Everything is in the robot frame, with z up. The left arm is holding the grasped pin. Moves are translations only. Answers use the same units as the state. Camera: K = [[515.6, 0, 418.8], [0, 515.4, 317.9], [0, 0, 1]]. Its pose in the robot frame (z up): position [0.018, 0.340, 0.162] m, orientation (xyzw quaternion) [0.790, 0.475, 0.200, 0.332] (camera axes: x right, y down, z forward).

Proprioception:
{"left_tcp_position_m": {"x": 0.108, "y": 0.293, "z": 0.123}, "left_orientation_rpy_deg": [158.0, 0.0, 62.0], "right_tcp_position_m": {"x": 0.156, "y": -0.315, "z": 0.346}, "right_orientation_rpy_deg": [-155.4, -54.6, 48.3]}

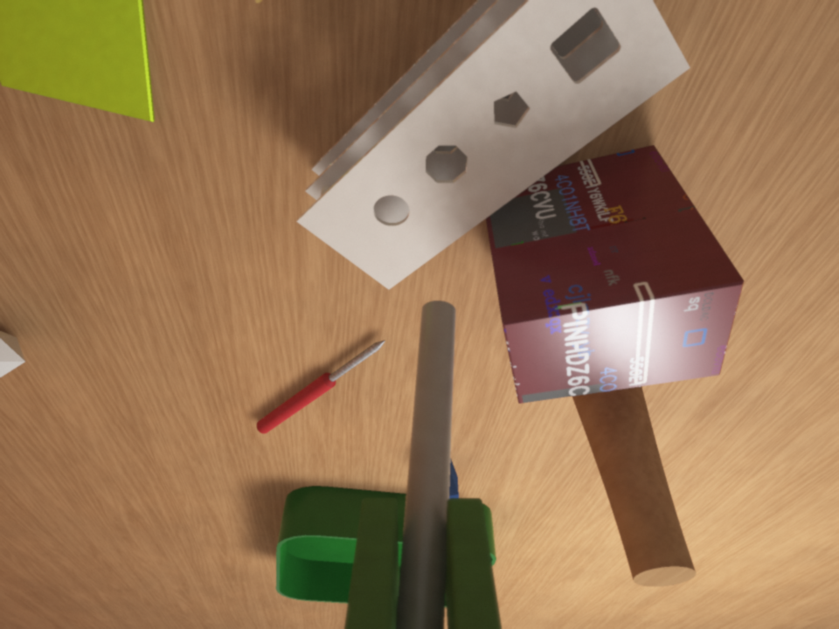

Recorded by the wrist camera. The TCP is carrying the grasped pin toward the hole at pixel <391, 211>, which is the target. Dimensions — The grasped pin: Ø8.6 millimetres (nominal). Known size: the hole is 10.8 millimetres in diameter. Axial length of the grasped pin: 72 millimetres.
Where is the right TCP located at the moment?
{"x": 0.156, "y": -0.315, "z": 0.346}

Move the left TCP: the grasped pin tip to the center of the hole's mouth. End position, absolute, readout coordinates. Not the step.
{"x": 0.099, "y": 0.283, "z": 0.084}
